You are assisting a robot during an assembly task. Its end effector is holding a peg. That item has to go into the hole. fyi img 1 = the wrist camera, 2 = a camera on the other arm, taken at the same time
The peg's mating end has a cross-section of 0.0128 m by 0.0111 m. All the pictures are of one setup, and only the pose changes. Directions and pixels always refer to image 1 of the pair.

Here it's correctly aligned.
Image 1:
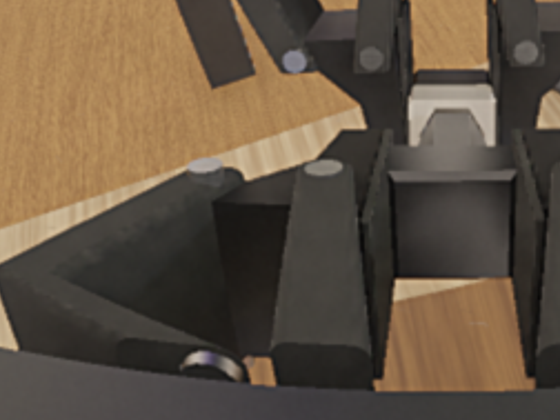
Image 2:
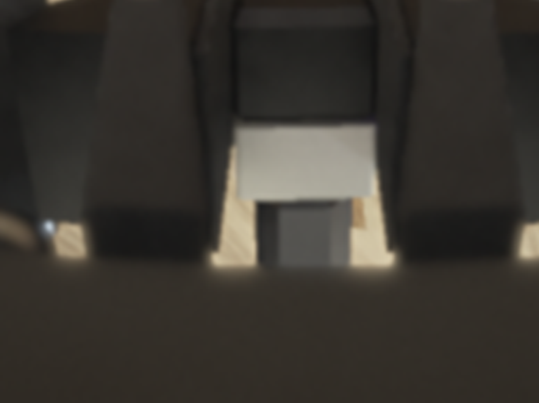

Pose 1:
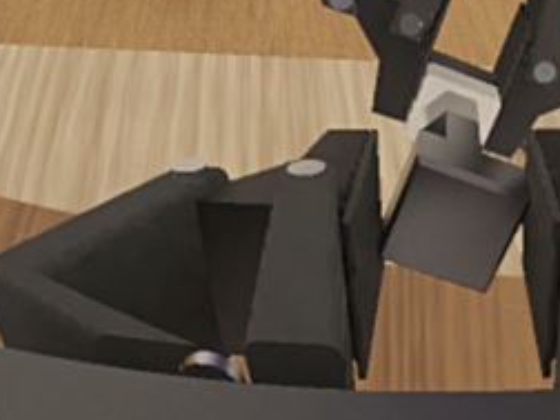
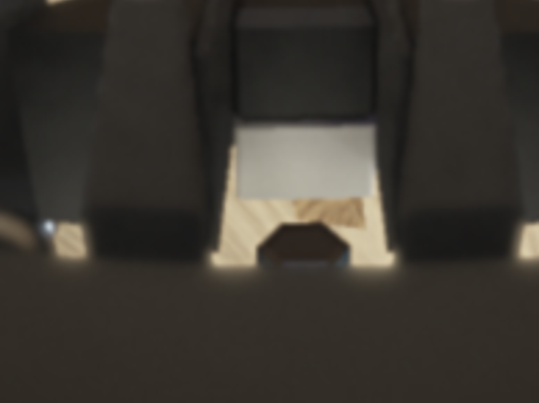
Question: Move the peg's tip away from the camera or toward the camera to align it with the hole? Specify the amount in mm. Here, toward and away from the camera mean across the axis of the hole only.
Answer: 0.0 mm
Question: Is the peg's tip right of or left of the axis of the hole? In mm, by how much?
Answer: 0.0 mm
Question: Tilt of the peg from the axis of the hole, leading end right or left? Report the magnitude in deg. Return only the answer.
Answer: 0°
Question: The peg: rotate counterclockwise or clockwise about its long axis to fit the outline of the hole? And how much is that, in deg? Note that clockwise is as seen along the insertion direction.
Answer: 0°
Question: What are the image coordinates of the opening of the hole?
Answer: [451, 119]
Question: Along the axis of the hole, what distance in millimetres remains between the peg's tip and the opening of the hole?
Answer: 11.8 mm

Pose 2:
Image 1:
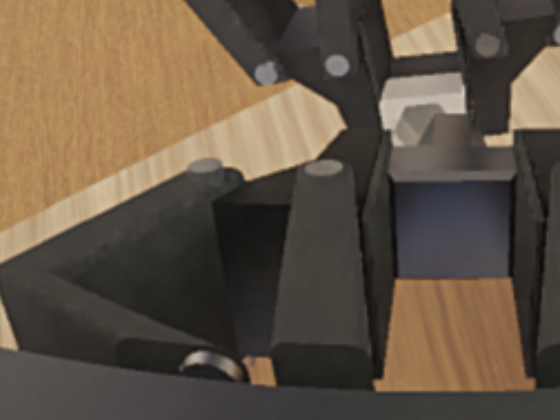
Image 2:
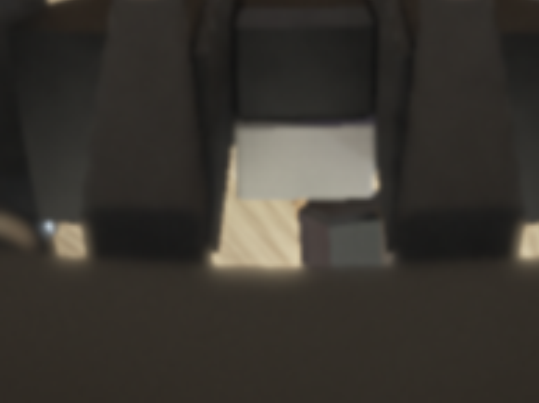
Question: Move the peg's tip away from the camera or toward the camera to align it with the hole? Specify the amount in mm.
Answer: Away, 1.2 mm
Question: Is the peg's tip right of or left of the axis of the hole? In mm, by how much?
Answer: Right, 5.4 mm
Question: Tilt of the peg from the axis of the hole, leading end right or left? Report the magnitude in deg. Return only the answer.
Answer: Left, 1°
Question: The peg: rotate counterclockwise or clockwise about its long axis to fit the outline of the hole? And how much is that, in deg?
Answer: Counterclockwise, 6°
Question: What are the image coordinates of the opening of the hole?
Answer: [425, 129]
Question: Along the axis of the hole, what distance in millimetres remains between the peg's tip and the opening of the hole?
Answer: 5.0 mm

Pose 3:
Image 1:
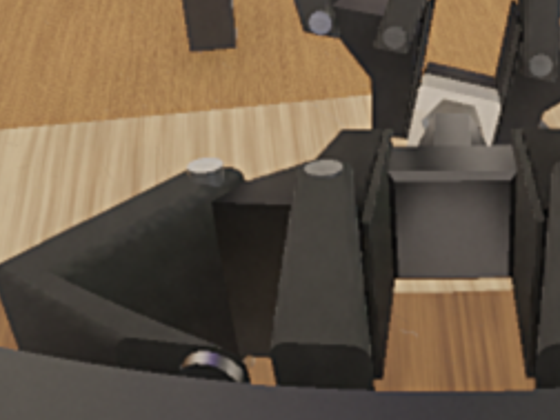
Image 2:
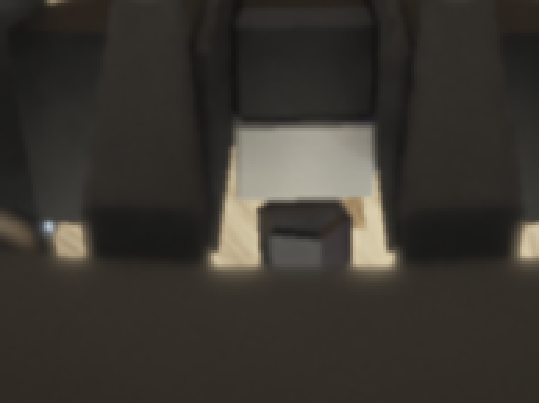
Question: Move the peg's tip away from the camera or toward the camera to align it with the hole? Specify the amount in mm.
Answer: Toward, 0.1 mm
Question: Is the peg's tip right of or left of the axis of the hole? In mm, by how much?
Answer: 0.0 mm
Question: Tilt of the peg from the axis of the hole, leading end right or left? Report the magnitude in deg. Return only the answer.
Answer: Left, 1°
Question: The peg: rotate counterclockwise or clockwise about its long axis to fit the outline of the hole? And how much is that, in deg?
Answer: Clockwise, 13°
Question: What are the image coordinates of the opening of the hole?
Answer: [452, 128]
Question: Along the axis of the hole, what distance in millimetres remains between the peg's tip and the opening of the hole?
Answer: 6.3 mm

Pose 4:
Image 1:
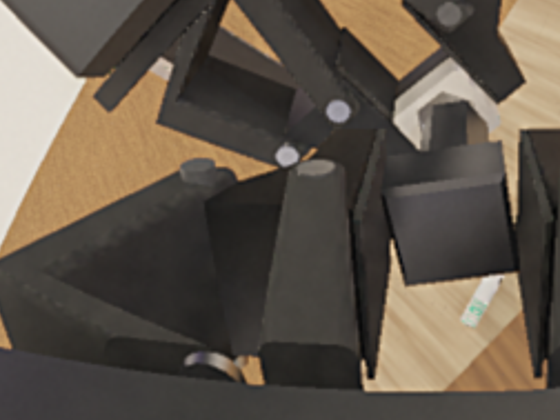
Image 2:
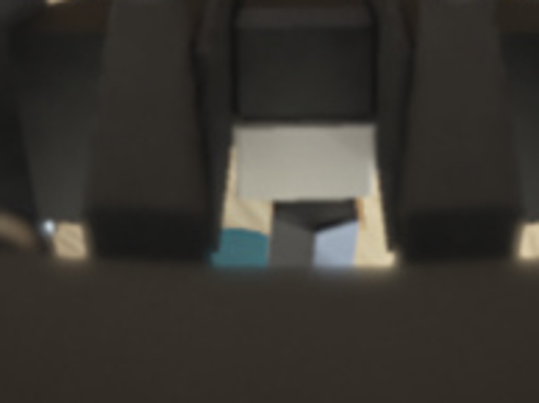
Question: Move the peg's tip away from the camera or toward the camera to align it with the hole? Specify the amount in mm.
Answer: Away, 0.9 mm
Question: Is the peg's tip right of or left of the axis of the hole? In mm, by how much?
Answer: Right, 1.2 mm
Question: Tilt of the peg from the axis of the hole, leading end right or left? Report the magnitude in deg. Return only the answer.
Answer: Right, 4°
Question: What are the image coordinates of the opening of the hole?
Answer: [447, 121]
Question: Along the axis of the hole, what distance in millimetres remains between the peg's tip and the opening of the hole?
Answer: 5.1 mm
